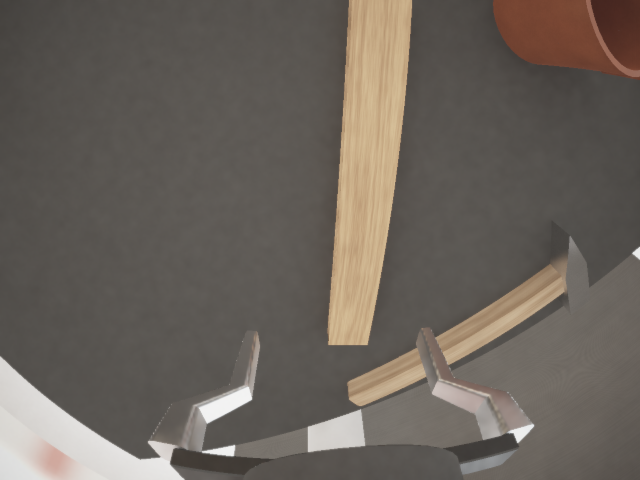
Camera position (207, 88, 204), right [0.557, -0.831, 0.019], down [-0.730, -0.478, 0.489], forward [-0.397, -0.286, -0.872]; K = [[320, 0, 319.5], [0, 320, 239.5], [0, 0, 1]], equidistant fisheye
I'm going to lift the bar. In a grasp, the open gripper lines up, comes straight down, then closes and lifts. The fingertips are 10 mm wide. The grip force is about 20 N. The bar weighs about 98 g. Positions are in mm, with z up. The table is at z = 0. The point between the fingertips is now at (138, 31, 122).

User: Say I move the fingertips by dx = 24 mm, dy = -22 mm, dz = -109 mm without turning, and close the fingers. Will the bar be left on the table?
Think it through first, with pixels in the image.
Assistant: Open fingertips: (330, 205) and (420, 207)
Their height above the table: 13 mm
Way in: clear.
The fingers overlap it by 6 mm from their tips.
Width at the pads: 33 mm
Once gripped, the pads press on it head-on.
Weight: about 98 g
Center of mass: (364, 197), 5 mm horizontally from the middle of where it's gripped
The pads can hold that.
Answer: No.

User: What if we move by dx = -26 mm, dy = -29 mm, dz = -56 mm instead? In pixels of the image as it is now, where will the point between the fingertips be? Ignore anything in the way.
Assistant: (347, 313)

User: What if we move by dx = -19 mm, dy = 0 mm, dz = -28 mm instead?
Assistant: (312, 320)
